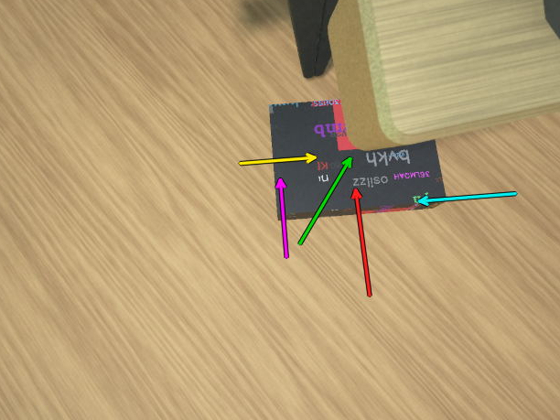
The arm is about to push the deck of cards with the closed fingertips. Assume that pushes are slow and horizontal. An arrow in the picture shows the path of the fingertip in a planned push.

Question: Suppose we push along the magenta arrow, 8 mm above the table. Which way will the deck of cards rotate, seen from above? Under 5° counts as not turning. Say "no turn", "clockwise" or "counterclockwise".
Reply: clockwise

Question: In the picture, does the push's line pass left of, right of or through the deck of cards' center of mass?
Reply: Left of it

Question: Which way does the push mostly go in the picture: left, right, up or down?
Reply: up

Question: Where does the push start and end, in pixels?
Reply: From [286, 257] to [280, 179]
